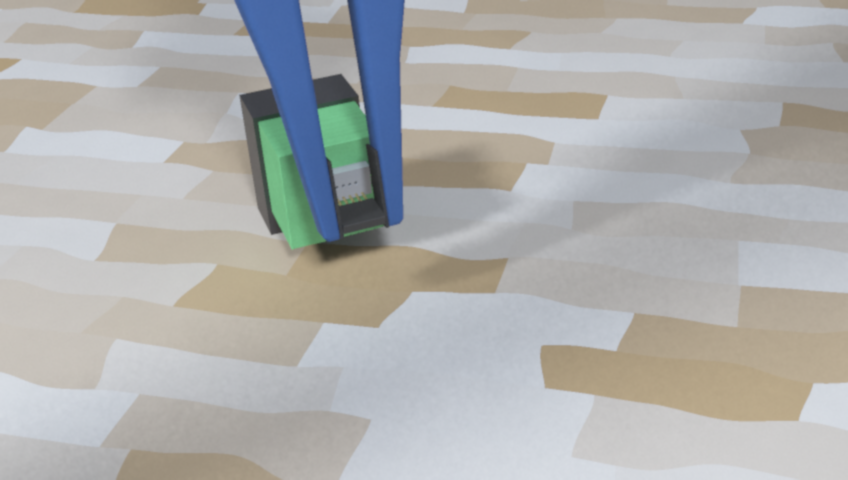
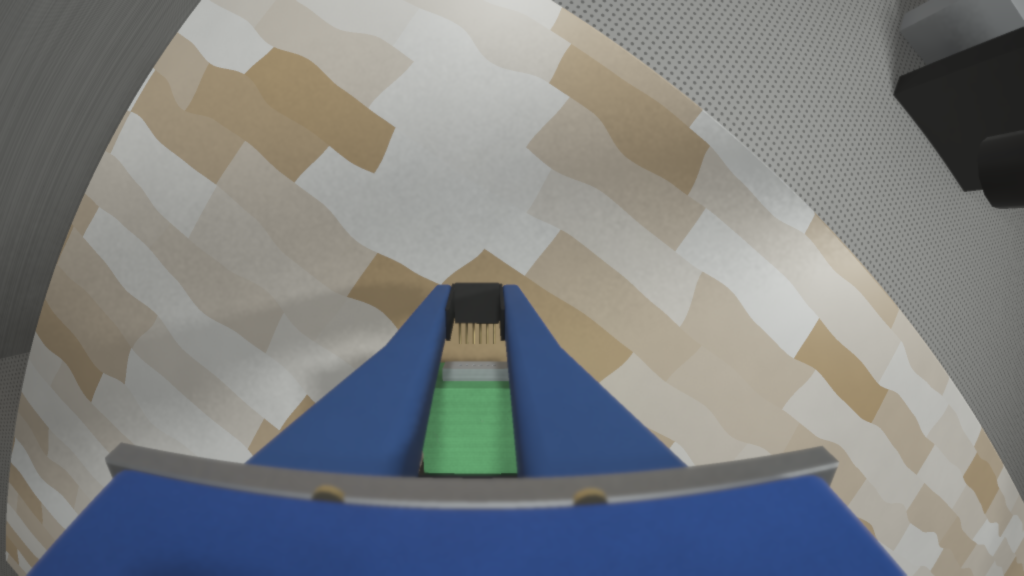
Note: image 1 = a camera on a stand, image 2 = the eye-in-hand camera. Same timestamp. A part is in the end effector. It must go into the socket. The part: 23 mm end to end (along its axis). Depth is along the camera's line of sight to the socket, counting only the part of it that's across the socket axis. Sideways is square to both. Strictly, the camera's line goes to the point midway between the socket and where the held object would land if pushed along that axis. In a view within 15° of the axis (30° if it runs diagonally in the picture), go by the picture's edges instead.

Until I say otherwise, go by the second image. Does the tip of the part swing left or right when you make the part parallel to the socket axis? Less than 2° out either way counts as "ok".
ok

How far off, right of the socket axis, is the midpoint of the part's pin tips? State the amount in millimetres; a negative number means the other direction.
0.0
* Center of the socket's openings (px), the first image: (340, 186)
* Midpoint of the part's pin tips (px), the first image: (346, 196)
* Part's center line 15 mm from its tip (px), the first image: (358, 215)
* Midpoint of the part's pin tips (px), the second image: (477, 343)
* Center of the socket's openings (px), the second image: (477, 365)
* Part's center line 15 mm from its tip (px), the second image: (476, 303)
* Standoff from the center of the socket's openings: 8.1 mm
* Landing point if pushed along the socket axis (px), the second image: (477, 365)
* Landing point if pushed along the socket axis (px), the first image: (340, 186)

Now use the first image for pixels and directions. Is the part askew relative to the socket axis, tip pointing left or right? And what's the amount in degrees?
0°
